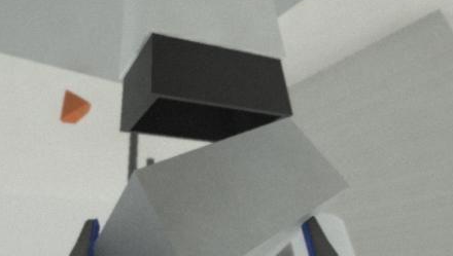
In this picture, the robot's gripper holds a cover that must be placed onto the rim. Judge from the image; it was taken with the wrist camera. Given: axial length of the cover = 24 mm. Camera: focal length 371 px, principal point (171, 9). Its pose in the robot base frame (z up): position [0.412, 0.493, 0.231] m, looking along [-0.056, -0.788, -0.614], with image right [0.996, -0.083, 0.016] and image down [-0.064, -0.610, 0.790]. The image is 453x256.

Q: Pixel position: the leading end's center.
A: (195, 181)
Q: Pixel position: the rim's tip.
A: (203, 123)
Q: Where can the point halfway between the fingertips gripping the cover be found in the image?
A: (198, 220)
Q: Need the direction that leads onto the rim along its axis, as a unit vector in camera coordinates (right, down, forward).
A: [-0.02, -0.79, 0.61]
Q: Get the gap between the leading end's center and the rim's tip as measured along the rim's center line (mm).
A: 24.7 mm
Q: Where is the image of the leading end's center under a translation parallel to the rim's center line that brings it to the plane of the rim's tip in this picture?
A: (191, 102)
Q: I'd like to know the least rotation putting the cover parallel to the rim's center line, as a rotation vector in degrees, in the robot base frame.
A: [4, -30, 0]
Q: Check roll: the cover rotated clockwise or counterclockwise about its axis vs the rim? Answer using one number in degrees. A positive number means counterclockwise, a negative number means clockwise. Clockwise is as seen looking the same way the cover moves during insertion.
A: -5
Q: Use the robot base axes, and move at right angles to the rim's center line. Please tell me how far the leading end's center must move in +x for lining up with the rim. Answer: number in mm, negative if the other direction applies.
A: 3.7
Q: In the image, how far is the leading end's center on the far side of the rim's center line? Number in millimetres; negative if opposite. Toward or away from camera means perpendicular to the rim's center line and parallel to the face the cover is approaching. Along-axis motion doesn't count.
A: -19.8
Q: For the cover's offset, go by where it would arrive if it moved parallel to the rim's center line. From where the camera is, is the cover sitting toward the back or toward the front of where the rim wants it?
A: front
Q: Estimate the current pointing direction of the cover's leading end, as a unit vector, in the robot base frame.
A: [-0.50, -0.07, -0.86]
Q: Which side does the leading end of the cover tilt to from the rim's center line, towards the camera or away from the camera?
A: away
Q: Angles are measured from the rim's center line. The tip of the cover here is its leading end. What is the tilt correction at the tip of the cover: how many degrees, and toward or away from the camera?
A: 5° toward the camera
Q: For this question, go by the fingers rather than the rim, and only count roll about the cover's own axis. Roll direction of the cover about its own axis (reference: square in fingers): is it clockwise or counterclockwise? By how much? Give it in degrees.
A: clockwise, 29 degrees
